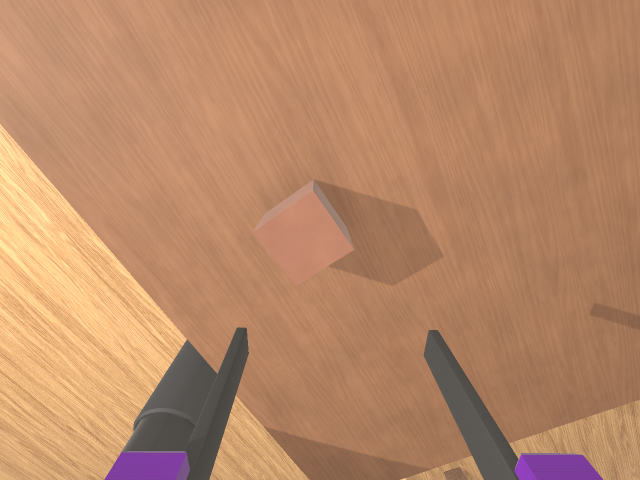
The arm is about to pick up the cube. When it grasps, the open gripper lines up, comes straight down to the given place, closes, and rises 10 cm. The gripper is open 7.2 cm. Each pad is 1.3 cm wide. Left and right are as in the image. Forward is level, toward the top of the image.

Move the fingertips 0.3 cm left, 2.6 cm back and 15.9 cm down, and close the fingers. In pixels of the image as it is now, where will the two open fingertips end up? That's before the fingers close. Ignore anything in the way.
[284, 249] and [358, 250]

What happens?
A finger hits the cube on the way in.

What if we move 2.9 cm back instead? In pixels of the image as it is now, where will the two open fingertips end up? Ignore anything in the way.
[254, 392] and [416, 393]

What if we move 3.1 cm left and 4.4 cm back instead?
[188, 417] and [345, 418]

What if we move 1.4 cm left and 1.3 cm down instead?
[224, 320] and [384, 322]

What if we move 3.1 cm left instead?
[171, 340] and [349, 342]
